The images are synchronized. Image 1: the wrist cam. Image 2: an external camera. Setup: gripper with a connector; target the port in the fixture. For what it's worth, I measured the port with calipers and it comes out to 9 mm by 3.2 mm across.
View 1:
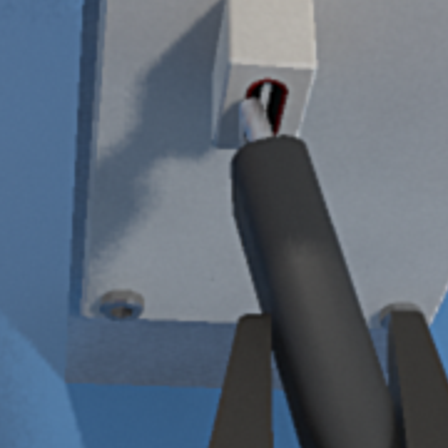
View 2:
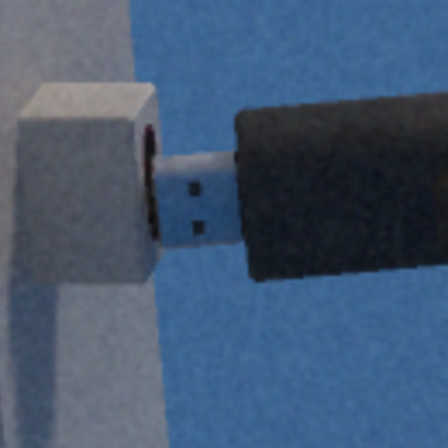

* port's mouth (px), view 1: (263, 110)
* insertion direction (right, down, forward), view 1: [-0.04, -0.79, 0.61]
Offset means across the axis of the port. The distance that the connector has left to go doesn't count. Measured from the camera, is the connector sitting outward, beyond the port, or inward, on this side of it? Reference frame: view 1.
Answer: Outward
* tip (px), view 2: (155, 204)
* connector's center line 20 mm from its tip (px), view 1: (302, 289)
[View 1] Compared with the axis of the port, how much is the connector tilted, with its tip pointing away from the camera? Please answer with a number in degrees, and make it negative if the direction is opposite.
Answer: -1
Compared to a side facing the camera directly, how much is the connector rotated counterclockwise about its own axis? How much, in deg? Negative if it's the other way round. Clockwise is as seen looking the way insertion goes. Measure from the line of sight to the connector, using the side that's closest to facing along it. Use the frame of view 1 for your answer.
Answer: -9
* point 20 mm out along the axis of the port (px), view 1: (269, 281)
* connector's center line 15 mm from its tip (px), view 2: (339, 187)
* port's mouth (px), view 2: (152, 182)
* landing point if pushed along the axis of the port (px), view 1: (250, 118)
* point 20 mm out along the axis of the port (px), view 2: (393, 182)
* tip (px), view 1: (250, 121)
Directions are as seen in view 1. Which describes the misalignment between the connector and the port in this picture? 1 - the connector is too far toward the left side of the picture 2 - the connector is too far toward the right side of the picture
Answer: 1
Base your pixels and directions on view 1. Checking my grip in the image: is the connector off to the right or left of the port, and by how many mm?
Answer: Left, 1.3 mm
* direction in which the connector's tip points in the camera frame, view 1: [-0.26, -0.78, 0.57]
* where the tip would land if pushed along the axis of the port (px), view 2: (150, 204)
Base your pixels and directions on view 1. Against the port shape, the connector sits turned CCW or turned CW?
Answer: CCW
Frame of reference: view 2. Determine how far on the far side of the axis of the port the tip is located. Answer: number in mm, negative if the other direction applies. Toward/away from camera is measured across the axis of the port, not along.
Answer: -0.5
